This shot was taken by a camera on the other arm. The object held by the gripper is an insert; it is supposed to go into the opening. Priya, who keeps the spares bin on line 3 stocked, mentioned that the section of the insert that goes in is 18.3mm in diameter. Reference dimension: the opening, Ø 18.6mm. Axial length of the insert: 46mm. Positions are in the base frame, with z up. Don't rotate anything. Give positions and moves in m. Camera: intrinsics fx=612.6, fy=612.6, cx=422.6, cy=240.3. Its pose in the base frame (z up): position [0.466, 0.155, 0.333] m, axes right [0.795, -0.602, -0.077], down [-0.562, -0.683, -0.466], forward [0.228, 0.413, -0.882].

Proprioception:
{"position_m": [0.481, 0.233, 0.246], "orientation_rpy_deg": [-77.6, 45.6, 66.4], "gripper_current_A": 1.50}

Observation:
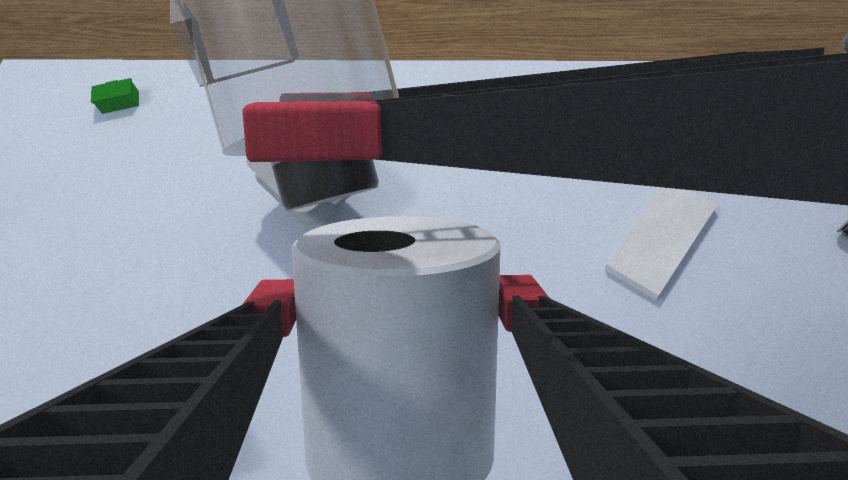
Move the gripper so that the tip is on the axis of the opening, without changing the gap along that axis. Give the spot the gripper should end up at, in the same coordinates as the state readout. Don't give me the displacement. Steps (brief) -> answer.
Now at [0.481, 0.233, 0.246]
Move by [0.013, 0.011, -0.018]
x: 0.481 + 0.013 = 0.494
y: 0.233 + 0.011 = 0.244
z: 0.246 - 0.018 = 0.228
Answer: [0.494, 0.244, 0.228]

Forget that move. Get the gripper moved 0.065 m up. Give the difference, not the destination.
[0.000, 0.000, 0.065]
